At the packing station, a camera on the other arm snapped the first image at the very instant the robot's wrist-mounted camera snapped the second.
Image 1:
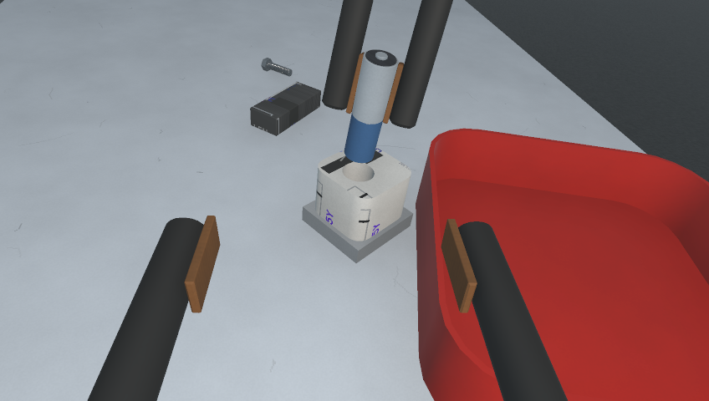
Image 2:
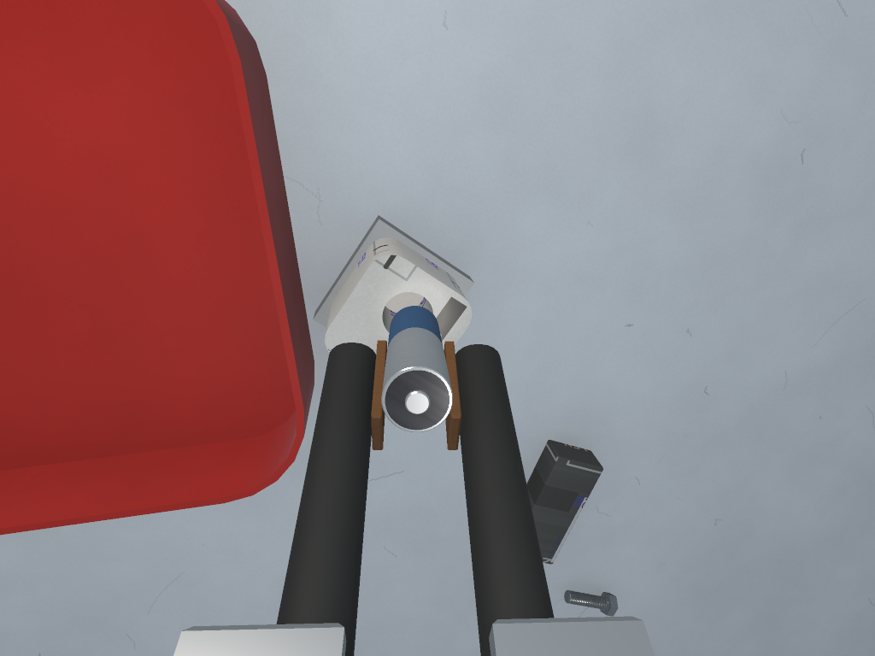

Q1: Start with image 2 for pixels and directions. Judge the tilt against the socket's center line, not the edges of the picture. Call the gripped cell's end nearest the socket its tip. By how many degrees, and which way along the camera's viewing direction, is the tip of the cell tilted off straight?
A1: 5° away from the camera

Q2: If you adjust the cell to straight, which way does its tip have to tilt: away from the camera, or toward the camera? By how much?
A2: Toward the camera, 5 degrees

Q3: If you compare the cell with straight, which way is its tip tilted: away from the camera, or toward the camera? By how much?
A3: Away from the camera, 5 degrees

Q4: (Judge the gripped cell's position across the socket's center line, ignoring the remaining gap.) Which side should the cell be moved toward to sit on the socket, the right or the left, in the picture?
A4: left

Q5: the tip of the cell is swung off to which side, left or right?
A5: right

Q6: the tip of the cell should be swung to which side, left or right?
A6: left
